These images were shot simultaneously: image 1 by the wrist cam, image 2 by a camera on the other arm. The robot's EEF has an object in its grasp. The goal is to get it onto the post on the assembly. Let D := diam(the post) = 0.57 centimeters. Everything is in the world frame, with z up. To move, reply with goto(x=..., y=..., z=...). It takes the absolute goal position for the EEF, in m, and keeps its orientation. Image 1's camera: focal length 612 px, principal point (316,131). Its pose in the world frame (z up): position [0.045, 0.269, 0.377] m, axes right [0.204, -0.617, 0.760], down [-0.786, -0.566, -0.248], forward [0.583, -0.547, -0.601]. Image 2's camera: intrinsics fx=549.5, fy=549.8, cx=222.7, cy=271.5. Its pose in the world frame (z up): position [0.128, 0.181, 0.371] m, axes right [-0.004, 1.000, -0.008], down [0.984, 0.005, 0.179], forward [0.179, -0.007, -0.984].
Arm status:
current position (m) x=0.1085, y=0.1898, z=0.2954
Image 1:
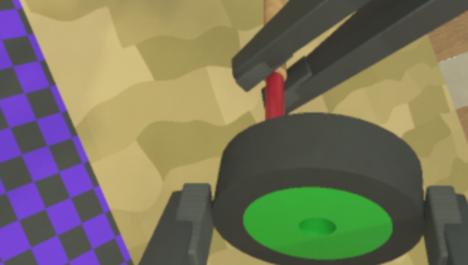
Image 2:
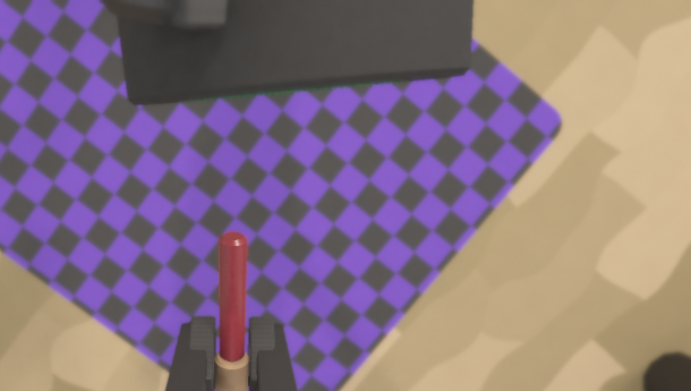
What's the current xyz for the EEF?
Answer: x=0.1085, y=0.1898, z=0.2954
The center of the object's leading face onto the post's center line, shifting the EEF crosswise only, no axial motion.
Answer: goto(x=0.1020, y=0.1822, z=0.2767)
